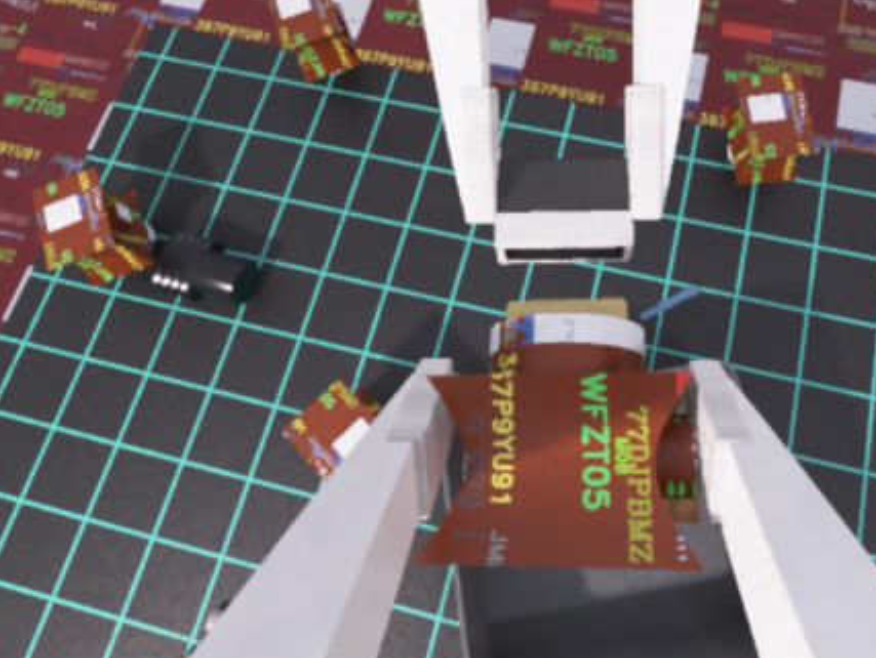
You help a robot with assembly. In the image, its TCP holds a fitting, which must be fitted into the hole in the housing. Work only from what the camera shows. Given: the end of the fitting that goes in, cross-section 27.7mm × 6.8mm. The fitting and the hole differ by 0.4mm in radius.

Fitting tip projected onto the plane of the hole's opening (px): (566, 259)
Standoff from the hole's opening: 11.4 mm
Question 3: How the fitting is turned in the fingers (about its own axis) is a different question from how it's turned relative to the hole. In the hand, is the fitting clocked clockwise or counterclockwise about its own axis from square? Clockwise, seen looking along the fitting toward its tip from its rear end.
Counterclockwise
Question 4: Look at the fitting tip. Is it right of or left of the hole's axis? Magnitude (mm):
0.6 mm right
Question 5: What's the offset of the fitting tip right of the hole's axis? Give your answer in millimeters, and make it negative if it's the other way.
0.6
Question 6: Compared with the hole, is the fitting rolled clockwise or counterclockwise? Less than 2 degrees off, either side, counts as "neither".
Counterclockwise
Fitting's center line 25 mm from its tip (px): (567, 411)
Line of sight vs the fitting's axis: 73 degrees
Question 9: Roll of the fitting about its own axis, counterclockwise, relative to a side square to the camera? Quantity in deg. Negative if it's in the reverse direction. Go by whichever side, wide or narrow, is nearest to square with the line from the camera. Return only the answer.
7
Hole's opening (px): (564, 253)
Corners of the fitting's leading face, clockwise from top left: (510, 301), (623, 298), (624, 306), (515, 309)
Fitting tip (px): (567, 303)
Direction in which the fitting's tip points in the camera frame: [0.01, -0.94, 0.35]
